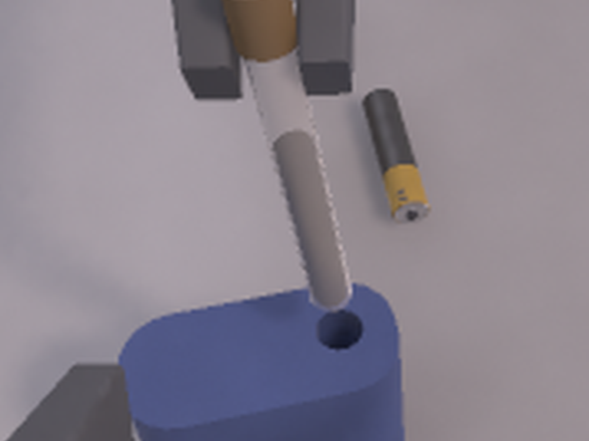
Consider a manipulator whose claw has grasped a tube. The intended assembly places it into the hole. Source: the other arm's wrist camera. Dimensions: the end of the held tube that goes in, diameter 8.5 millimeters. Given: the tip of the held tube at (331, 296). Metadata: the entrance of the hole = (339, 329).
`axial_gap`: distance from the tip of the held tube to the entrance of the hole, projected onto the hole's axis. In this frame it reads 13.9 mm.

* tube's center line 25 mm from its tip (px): (311, 216)
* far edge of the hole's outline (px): (336, 309)
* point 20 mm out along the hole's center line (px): (332, 276)
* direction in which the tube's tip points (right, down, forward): [0.04, 0.60, 0.80]
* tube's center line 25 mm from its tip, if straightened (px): (321, 221)
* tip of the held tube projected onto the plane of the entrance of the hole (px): (336, 332)
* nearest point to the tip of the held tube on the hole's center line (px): (334, 293)
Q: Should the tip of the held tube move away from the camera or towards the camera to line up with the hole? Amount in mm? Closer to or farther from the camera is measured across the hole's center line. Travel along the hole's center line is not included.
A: 1 mm away
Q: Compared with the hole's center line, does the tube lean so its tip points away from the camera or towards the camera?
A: towards
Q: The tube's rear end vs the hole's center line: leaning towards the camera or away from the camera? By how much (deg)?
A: 3 degrees away
